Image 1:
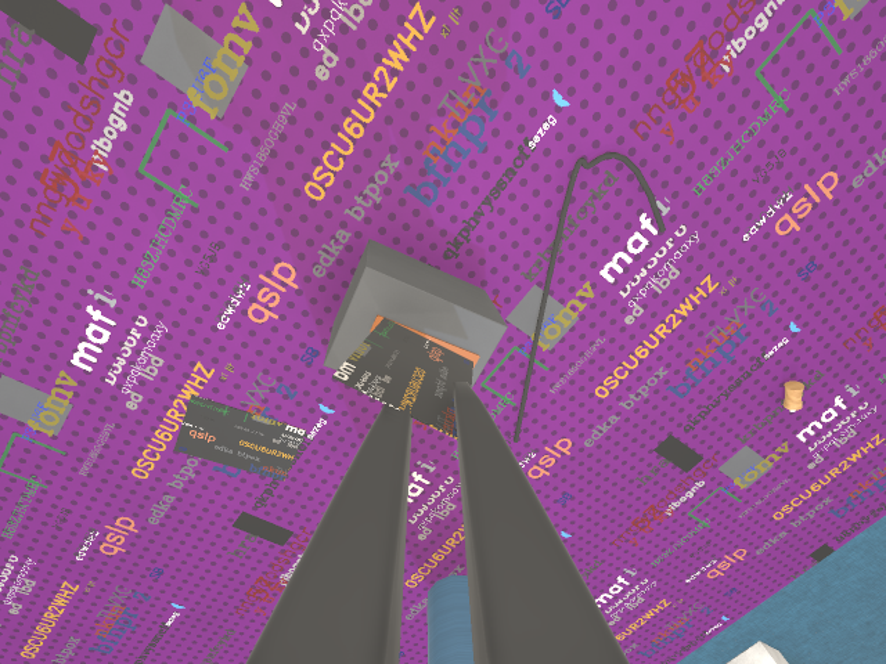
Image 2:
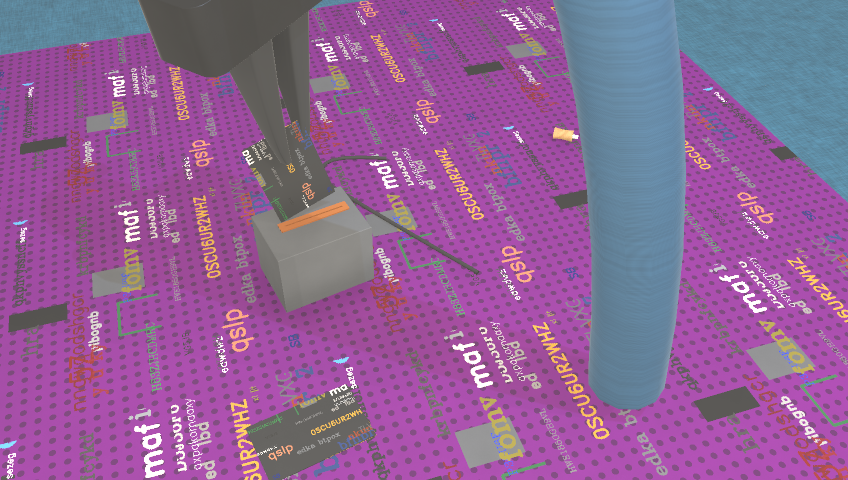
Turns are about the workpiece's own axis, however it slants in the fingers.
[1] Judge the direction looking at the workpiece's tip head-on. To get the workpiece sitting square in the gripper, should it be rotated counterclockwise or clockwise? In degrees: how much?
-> clockwise, 27°
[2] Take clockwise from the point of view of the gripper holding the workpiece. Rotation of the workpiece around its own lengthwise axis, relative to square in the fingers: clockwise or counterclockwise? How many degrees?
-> clockwise, 27°
